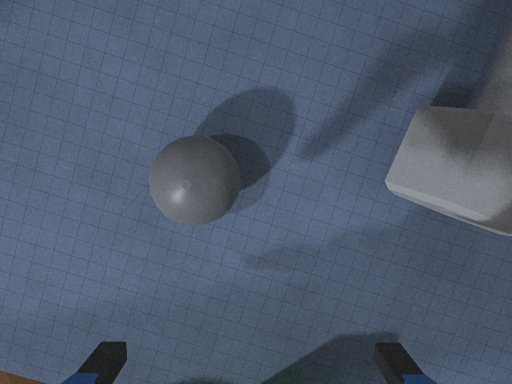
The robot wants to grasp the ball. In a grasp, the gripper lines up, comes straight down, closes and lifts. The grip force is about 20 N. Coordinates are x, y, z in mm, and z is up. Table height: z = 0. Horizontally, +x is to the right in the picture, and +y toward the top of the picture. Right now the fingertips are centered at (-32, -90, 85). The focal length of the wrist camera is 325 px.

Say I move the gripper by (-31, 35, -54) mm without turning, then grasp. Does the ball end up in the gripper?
No.

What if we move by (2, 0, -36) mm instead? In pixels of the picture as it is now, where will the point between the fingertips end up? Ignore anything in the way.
(256, 306)
